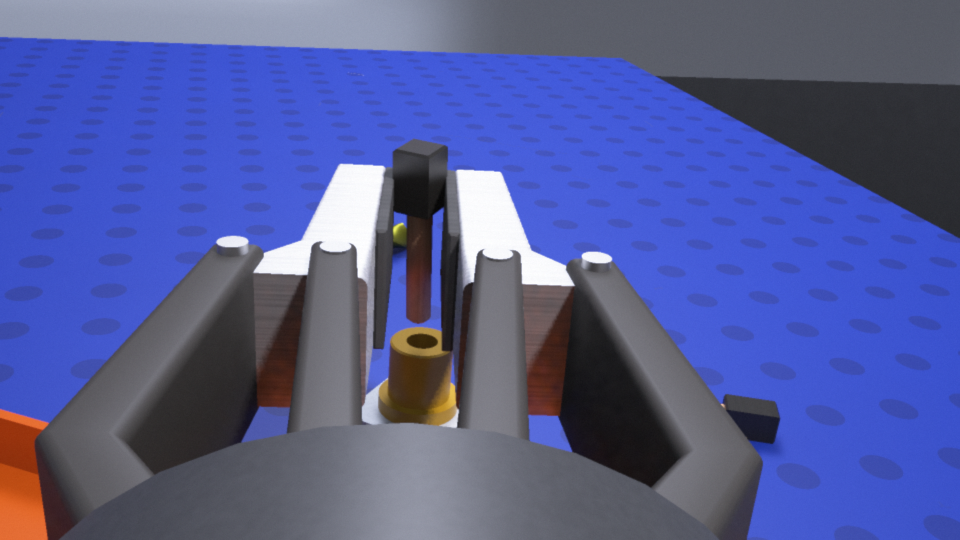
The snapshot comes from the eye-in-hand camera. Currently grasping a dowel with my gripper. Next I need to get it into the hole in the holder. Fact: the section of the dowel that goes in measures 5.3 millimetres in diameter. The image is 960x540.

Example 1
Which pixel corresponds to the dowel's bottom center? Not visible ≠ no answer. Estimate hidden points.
(418, 319)

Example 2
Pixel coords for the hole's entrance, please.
(422, 341)

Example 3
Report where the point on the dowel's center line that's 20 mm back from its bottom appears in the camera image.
(419, 235)

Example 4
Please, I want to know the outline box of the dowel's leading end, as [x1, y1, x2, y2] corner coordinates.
[410, 315, 426, 323]

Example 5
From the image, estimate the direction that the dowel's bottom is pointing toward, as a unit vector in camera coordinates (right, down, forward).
[-0.04, 0.89, 0.46]

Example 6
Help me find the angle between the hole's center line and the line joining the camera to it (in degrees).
62

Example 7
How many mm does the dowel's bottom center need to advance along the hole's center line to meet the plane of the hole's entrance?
6.7 mm

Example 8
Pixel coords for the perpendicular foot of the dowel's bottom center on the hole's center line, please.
(424, 313)

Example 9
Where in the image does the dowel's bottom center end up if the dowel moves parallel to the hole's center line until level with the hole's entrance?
(416, 347)

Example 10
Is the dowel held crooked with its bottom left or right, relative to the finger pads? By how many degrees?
2° right

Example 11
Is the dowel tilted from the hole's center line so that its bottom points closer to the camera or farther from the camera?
Farther

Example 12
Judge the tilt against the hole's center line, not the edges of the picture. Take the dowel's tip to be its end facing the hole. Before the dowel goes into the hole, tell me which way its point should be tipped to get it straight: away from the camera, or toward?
Toward

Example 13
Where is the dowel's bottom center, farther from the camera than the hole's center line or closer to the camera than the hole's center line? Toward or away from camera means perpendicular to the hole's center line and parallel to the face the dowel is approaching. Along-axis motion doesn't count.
Closer

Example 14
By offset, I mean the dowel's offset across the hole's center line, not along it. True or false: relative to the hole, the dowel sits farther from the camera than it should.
False

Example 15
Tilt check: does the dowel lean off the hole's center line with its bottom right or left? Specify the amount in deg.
2° right
